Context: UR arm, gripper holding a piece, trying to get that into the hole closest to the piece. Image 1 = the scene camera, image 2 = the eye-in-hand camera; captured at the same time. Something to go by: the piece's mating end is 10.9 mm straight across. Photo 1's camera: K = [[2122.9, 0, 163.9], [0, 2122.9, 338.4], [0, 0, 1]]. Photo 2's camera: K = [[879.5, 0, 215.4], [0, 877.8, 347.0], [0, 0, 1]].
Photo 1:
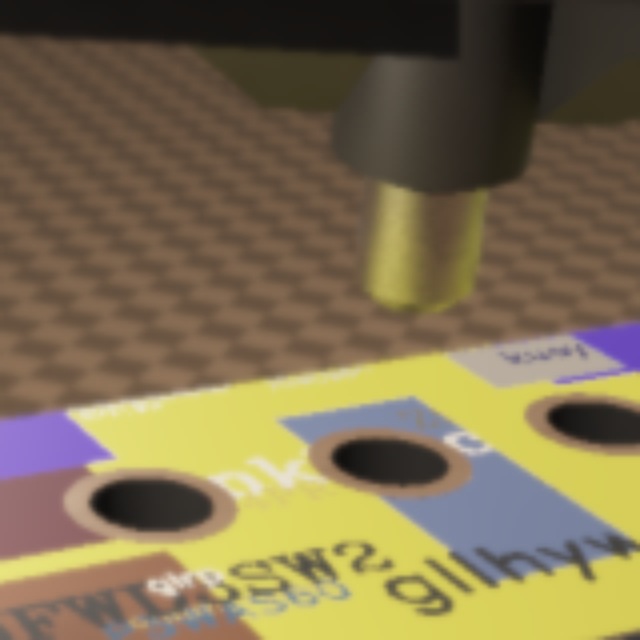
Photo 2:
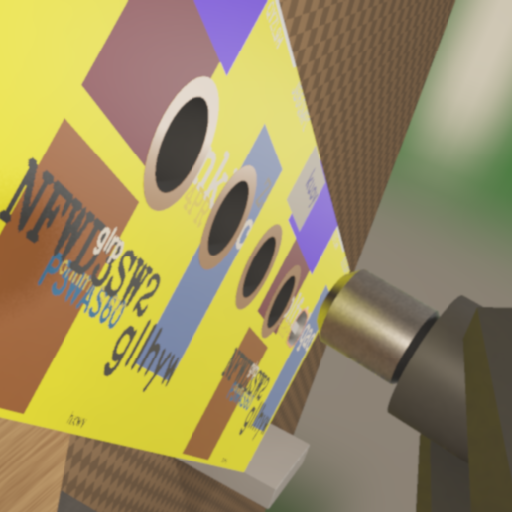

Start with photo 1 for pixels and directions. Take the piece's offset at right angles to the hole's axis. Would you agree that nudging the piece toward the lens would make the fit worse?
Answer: Yes
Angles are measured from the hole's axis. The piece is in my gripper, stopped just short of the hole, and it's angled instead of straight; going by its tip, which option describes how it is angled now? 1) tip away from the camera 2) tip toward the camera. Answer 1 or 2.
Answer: 1
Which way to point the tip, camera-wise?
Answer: Toward the camera.
